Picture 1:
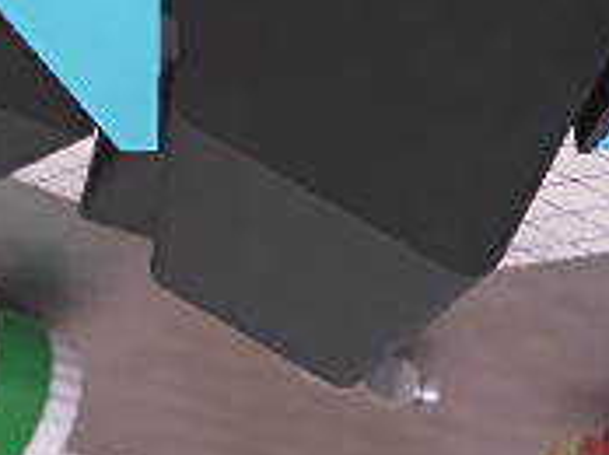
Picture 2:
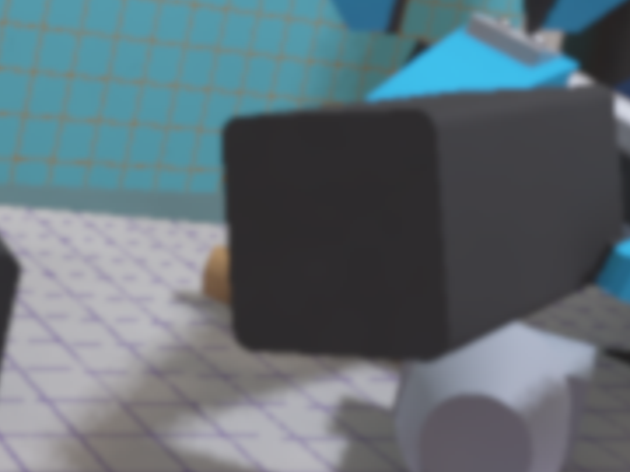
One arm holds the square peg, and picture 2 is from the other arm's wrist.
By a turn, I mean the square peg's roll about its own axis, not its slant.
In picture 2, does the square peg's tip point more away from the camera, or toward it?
Toward
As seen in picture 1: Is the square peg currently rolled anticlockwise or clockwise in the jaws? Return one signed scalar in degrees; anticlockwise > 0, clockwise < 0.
-30
